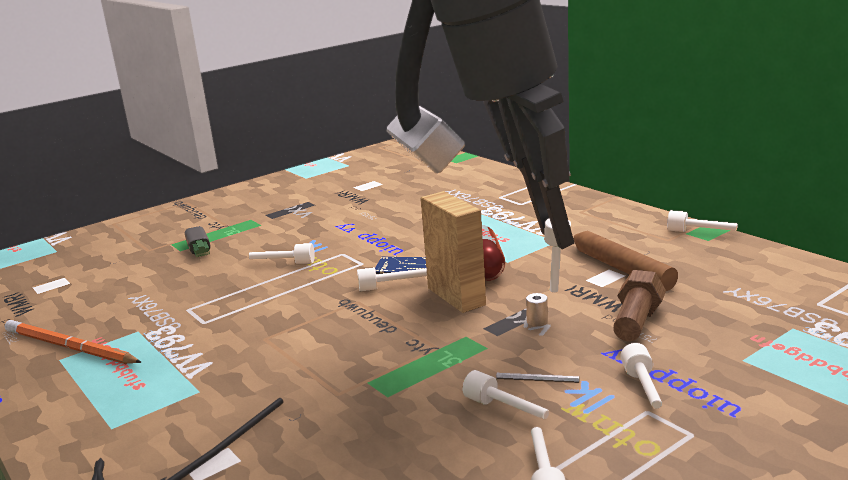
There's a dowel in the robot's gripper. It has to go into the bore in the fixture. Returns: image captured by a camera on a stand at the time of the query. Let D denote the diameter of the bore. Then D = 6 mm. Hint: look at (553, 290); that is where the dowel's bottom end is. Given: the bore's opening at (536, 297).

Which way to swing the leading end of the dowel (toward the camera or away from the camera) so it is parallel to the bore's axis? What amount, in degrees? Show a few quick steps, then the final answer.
Leading end at (553, 290)
30 mm back along its center line: (556, 252)
If it were straight, that would be at (553, 249)
The difference has a component of 2.7 px toward the camera
At about 0.63 px/mm, that's 2.7 / 0.63 = 4.3 mm
Its rear end leans asin(4.3 / 30) = 8° that way, so its leading end points away from the camera
=> Toward, 8 degrees

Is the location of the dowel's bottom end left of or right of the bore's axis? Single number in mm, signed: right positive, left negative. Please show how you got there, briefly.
Leading end at (553, 290), bore at (536, 297)
Gap along the axis ≈ 2.0 mm
Pushed straight in, it lands at (554, 293)
Its miss has a component of 17.4 px right
Scale that way ≈ 1.52 px/mm
Offset = 17.4 / 1.52 = 11.4 mm
=> 11.4

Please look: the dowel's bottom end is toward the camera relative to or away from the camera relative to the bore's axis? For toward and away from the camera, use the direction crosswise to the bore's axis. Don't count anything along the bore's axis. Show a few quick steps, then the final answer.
Leading end at (553, 290), bore at (536, 297)
Gap along the axis ≈ 2.0 mm
Pushed straight in, it lands at (554, 293)
Its miss has a component of 4.4 px away from the camera
Scale that way ≈ 0.69 px/mm
Offset = 4.4 / 0.69 = 6.4 mm
=> Away

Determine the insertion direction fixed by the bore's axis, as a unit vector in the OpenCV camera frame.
[0.08, 0.92, 0.39]

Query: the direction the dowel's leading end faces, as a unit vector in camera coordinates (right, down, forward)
[0.03, 0.85, 0.52]

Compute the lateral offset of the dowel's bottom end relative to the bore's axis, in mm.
13.1 mm
